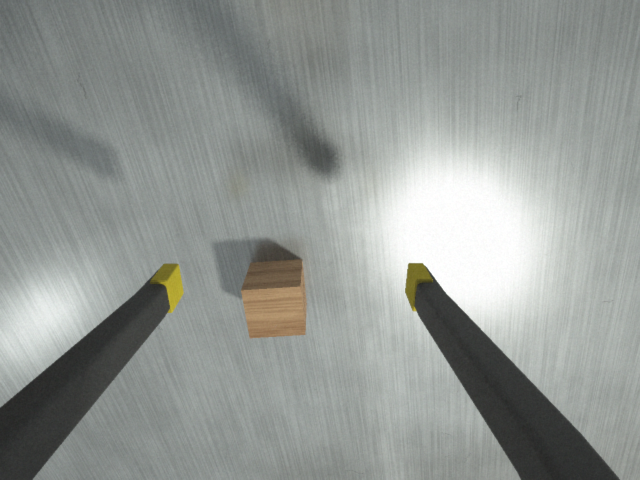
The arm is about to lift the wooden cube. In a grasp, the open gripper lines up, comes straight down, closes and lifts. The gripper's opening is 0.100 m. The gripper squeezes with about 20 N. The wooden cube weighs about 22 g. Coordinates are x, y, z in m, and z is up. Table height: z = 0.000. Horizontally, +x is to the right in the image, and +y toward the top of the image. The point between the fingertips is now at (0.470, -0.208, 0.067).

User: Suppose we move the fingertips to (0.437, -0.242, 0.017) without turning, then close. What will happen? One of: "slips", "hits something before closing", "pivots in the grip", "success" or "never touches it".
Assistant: success

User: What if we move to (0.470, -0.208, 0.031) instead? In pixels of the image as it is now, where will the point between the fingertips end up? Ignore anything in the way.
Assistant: (297, 243)

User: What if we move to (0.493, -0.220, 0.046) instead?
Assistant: (343, 277)

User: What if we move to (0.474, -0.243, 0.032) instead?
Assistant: (307, 300)

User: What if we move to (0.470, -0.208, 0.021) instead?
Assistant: (298, 236)

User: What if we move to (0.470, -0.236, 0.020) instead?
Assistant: (299, 279)

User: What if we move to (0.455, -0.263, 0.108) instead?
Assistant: (256, 446)

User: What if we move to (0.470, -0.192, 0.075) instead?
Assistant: (292, 252)
